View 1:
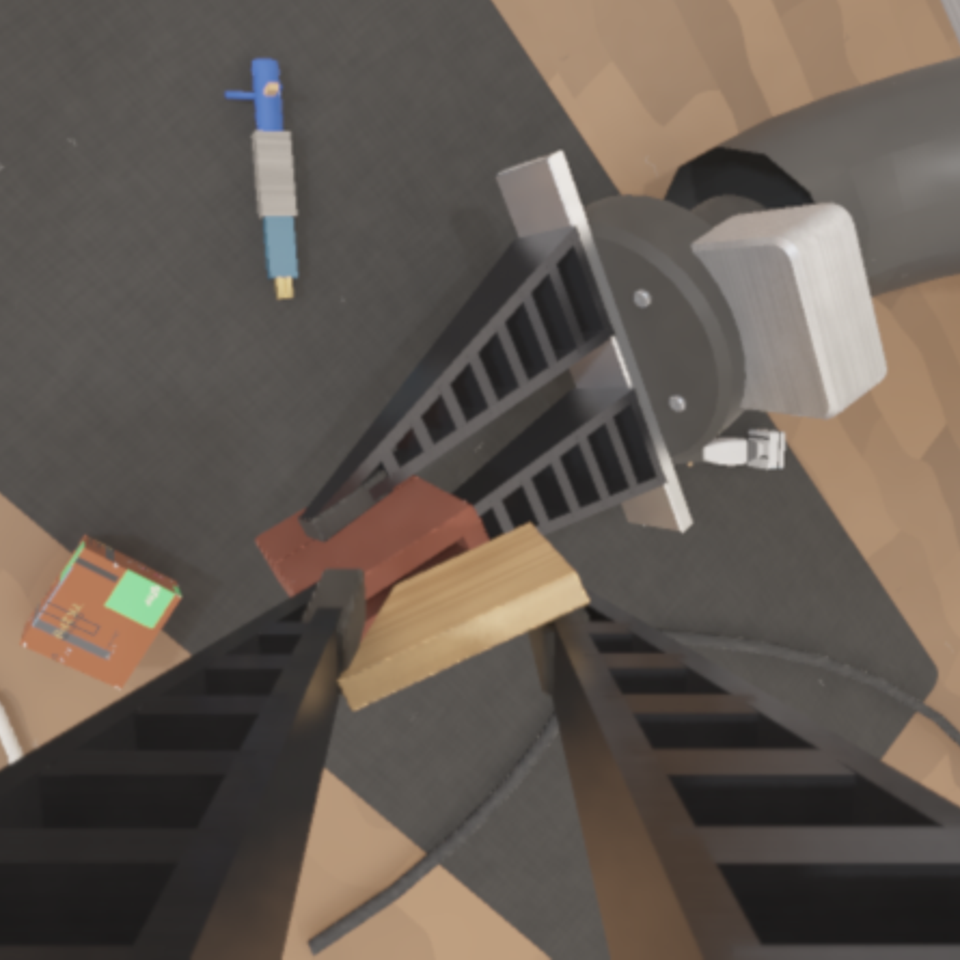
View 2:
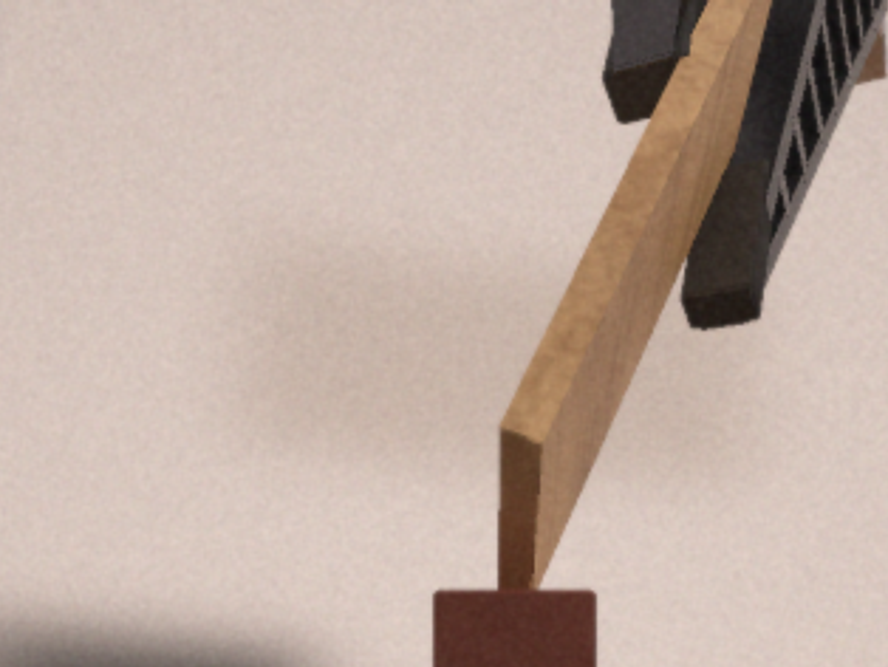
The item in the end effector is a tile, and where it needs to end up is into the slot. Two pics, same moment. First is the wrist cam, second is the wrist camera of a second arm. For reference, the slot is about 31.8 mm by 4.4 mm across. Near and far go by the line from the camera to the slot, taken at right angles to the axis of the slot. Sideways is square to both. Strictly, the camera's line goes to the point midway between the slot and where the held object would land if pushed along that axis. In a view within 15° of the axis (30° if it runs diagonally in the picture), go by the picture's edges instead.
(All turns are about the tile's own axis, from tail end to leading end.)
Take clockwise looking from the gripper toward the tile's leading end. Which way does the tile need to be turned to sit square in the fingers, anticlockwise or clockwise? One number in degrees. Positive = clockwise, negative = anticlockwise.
+25

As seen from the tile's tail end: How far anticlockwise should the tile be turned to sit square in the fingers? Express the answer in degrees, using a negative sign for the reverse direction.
-25

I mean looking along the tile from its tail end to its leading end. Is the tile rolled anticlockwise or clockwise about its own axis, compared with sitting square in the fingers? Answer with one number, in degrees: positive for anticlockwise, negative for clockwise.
+25

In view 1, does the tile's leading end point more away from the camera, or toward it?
away
